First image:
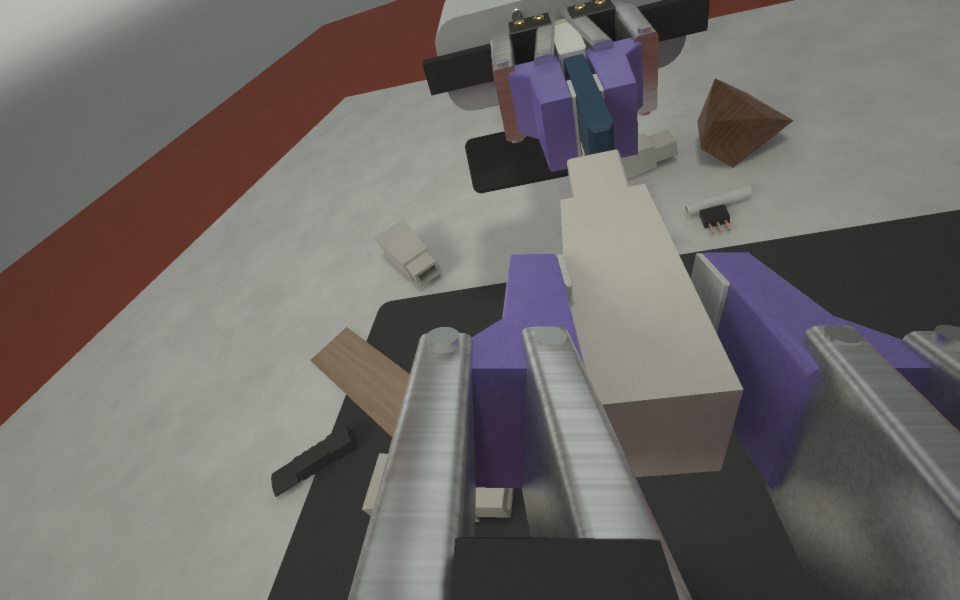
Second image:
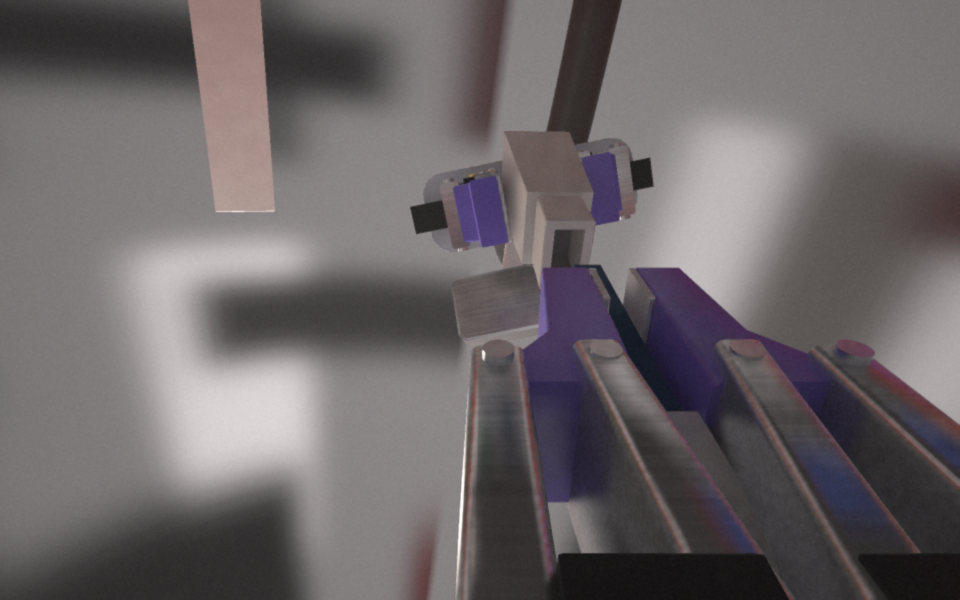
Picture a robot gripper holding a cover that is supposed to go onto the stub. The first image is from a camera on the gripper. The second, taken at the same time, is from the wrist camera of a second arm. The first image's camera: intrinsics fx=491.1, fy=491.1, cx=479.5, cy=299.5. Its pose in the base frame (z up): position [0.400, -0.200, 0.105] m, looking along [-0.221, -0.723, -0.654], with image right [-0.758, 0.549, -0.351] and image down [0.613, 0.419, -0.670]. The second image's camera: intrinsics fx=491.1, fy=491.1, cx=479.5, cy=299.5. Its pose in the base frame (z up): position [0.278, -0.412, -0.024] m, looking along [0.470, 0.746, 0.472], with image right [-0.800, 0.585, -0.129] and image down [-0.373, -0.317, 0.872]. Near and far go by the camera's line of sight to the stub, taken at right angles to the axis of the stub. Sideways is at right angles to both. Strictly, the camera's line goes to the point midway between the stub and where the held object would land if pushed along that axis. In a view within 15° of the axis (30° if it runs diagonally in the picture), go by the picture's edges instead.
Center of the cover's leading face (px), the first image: [595, 187]
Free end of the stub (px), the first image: [602, 151]
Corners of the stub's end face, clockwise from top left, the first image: [594, 133], [608, 130], [611, 169], [597, 172]
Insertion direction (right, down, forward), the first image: [0.01, -0.69, 0.73]
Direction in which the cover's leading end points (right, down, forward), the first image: [0.02, -0.75, 0.66]
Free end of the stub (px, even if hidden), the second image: [583, 288]
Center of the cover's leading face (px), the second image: [566, 256]
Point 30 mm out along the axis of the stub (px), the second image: [565, 247]
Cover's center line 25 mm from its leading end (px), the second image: [552, 220]
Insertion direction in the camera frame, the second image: [0.00, 0.46, -0.89]
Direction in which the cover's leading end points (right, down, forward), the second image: [0.03, 0.54, -0.84]
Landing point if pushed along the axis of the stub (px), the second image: [571, 267]
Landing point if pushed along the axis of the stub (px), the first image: [591, 173]

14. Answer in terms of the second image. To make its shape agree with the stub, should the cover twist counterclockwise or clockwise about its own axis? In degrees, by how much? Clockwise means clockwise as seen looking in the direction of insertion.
1° clockwise

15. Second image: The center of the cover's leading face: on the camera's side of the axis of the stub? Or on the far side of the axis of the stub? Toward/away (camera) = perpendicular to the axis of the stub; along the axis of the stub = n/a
Camera's side

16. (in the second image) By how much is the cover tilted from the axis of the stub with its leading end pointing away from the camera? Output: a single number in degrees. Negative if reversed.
+6

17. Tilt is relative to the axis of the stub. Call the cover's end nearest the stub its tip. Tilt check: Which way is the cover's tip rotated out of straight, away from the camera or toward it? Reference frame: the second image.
The tip is rotated 6° away from the camera.

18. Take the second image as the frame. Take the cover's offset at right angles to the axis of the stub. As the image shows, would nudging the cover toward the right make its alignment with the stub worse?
No

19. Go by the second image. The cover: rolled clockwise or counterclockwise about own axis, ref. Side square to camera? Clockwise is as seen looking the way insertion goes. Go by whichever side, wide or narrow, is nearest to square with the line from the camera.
Counterclockwise

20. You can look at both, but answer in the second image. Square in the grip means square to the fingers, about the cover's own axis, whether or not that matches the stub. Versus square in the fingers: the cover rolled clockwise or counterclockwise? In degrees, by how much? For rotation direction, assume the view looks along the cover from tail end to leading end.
13° counterclockwise
